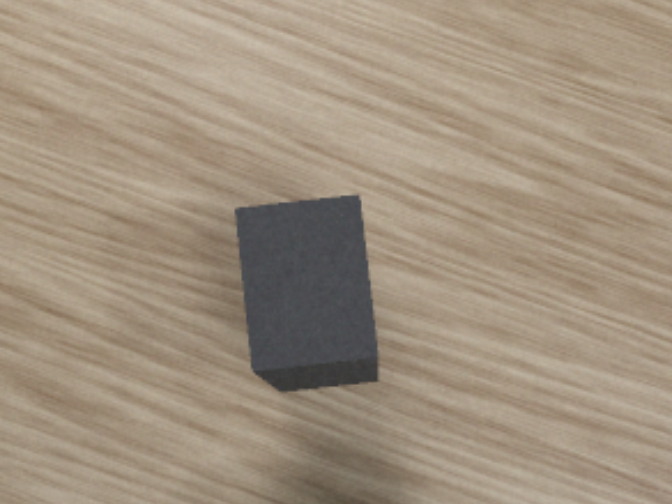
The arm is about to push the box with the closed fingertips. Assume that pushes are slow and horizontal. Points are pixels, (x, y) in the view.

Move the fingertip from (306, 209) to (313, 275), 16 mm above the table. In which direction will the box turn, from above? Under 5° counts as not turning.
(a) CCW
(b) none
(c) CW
b
